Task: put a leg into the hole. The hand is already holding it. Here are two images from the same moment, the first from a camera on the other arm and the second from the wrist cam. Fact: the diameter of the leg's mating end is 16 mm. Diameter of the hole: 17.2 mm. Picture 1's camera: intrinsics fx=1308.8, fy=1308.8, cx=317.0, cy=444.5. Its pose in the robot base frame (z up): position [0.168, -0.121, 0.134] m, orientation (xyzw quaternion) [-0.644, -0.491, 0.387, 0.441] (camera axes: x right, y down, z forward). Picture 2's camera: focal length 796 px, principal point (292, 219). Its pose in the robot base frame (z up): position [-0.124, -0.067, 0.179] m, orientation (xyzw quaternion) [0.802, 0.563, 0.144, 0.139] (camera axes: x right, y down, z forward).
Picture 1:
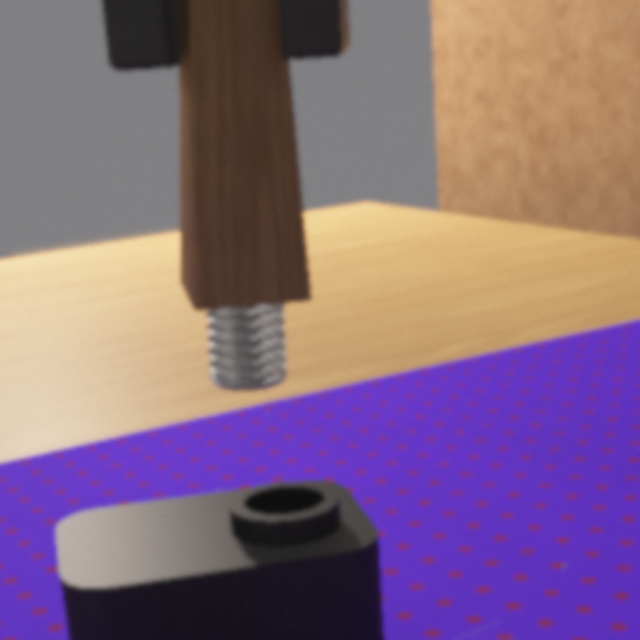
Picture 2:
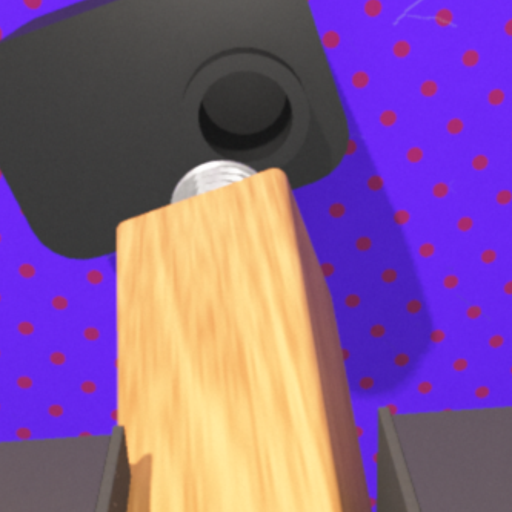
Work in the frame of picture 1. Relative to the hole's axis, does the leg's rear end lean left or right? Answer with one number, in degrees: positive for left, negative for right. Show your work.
Tip at (248, 378)
50 mm back along its center line: (236, 123)
If it were straight, that would be at (226, 121)
The difference has a component of 9.5 px right
At about 5.38 px/mm, that's 9.5 / 5.38 = 1.8 mm
Its rear end leans asin(1.8 / 50) = 2° that way, so its tip points left
Final answer: -2

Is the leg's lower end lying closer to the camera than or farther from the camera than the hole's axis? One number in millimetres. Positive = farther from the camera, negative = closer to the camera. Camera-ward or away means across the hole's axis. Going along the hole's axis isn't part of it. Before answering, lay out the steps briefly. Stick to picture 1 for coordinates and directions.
Picture 1: tip at (248, 378), hole at (284, 500)
Picture 2: tip at (222, 206), hole at (245, 117)
Let g be the gap along the axis, d the offset away from picture 1's camera, and s the offset to the right in picture 1
s ≈ -5.2 mm
In picture 1 it looks 24.7 mm out along the axis: 0.94 g + 0.35 d = 24.7
In picture 2 it looks 13.1 mm out along the axis: 0.27 g - 0.96 d - 0.12 s = 13.1
Solving: g = 28.2 mm, d = -5.1 mm
Final answer: -5.1

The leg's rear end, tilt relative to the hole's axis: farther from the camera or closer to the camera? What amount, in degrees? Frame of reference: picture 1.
5° closer
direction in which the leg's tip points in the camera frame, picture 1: [0.02, 0.92, 0.39]
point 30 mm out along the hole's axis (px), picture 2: (249, 172)
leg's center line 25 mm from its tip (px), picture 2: (231, 295)
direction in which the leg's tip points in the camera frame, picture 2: [-0.12, -0.45, 0.88]
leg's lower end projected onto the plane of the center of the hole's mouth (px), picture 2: (223, 149)
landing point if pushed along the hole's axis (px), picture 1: (259, 510)

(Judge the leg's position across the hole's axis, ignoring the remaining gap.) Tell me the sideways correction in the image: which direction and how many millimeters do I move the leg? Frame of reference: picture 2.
Right, 4.2 mm

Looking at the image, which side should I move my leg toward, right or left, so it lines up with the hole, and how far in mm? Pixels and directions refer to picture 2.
Right, 4.2 mm
